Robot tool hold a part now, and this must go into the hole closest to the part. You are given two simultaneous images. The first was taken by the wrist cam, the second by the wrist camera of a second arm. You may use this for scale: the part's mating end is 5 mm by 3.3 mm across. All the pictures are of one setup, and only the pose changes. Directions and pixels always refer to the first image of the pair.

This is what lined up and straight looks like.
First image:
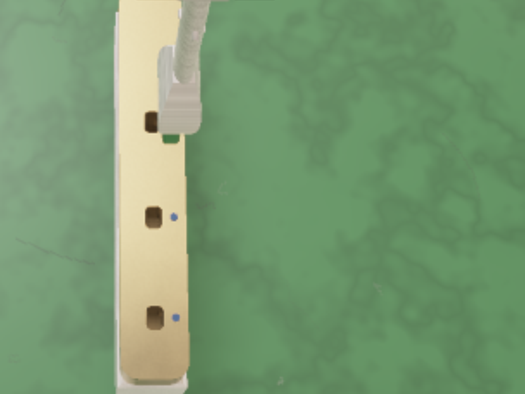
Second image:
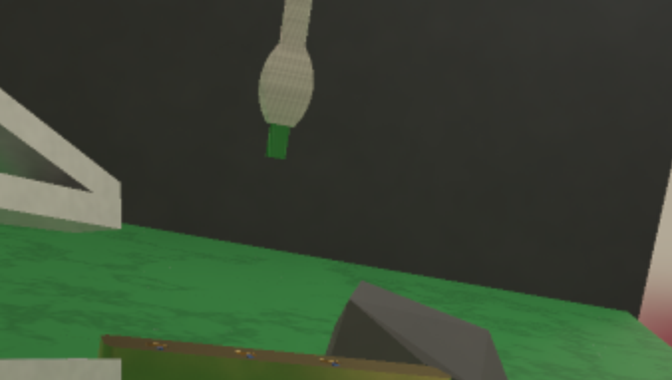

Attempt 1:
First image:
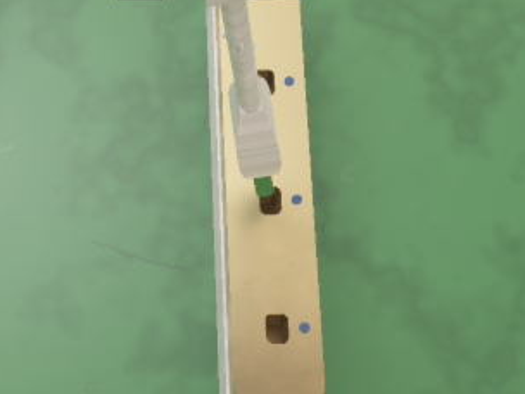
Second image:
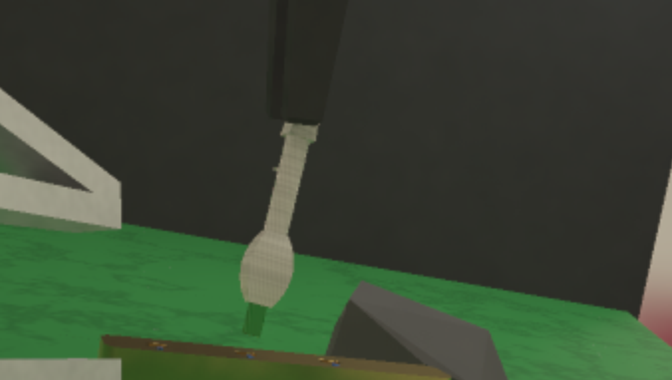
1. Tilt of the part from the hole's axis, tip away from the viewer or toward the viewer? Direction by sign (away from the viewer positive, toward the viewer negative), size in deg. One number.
-4.7
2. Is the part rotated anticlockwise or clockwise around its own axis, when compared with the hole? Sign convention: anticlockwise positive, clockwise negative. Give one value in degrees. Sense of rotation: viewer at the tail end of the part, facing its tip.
4.8
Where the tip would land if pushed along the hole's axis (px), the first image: [261, 195]
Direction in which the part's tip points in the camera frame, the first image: [0.25, 0.42, 0.87]

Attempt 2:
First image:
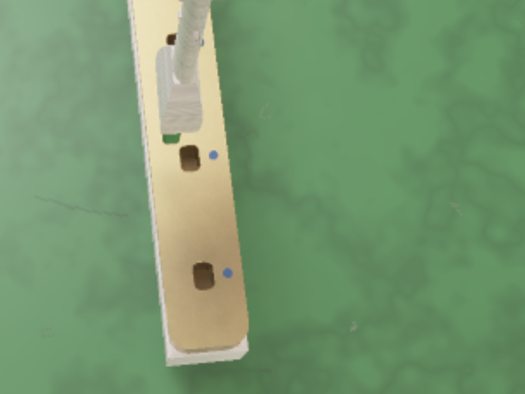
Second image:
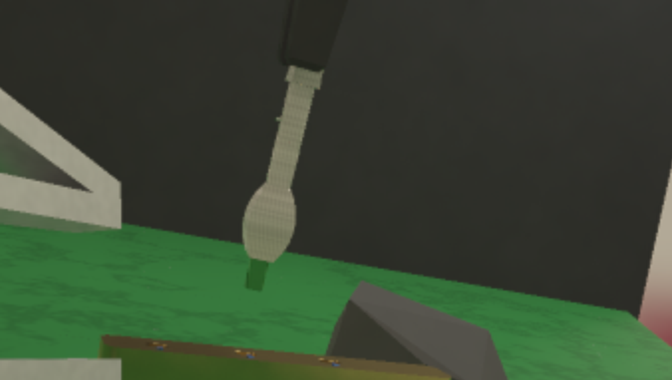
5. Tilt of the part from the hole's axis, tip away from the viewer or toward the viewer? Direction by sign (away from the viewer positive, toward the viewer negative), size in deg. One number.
-4.9
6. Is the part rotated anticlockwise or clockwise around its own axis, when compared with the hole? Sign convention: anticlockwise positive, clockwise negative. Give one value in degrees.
-2.3
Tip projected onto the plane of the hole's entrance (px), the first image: [169, 158]
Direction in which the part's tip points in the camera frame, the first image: [0.02, 0.25, 0.97]
